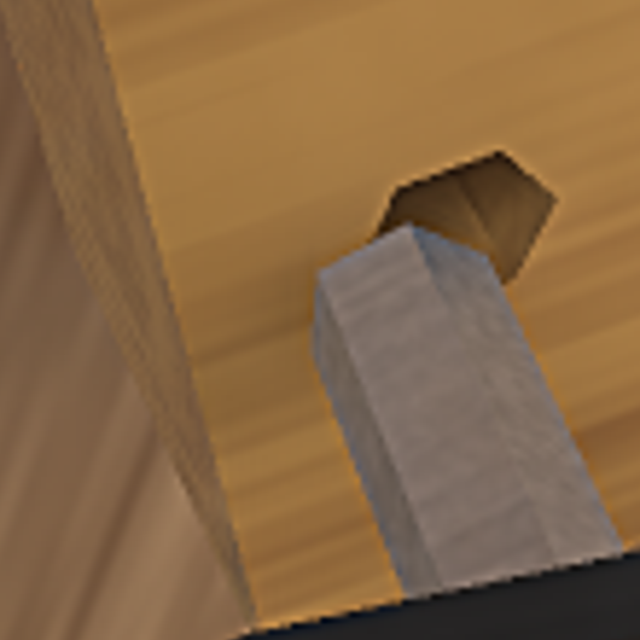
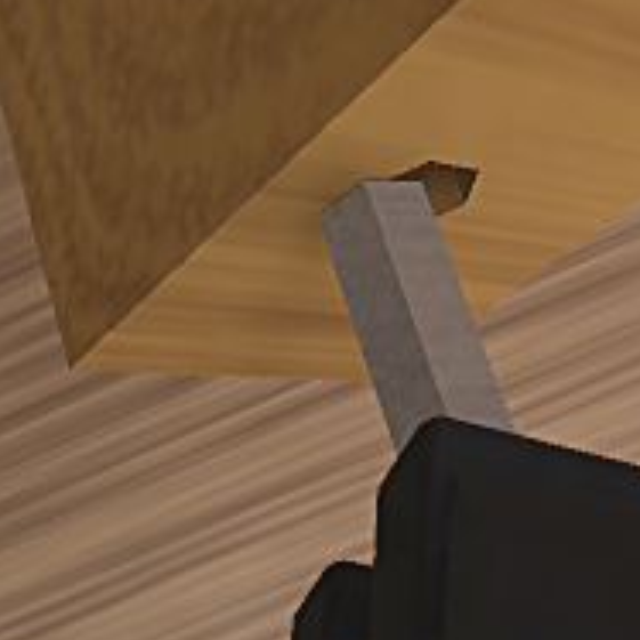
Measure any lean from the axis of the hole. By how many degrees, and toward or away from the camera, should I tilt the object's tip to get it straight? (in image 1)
8 degrees, toward the camera.
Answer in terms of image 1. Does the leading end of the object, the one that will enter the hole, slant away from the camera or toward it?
away
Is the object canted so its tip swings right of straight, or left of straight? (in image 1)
Right
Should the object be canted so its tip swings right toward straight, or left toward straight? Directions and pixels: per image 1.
Left
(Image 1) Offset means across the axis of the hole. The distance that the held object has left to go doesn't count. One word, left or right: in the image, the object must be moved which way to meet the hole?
right
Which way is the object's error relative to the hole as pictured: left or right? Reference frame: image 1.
Left
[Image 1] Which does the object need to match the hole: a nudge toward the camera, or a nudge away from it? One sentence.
It needs a nudge toward the camera.
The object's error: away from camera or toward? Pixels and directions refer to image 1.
Away from the camera.
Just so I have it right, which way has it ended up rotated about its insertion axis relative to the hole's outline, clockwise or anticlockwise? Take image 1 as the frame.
Anticlockwise
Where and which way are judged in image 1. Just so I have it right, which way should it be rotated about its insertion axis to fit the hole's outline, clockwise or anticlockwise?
Clockwise
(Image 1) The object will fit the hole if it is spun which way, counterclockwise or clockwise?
clockwise
